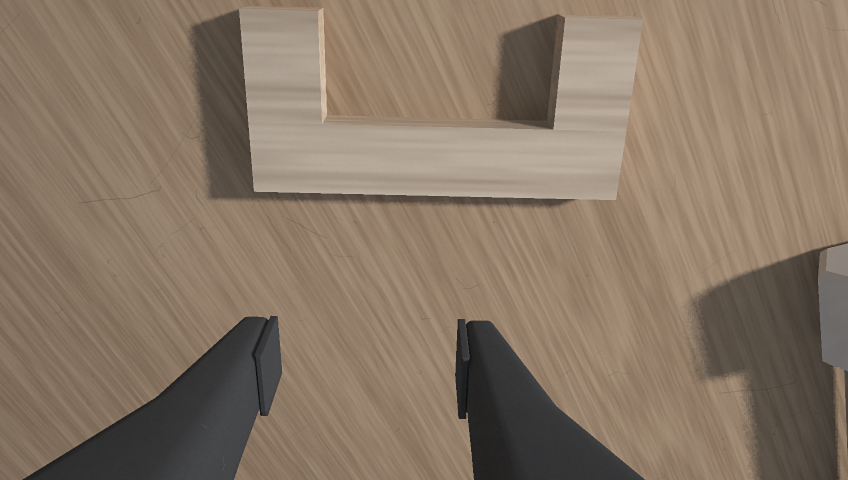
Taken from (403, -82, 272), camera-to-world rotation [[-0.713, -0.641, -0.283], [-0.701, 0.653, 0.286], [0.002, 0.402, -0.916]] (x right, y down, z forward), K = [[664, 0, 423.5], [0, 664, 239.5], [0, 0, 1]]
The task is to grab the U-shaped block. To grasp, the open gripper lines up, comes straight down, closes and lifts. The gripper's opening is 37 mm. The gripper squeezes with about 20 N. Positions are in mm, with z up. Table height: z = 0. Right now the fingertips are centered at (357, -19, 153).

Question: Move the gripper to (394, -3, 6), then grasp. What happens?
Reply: A finger hits the U-shaped block on the way in.
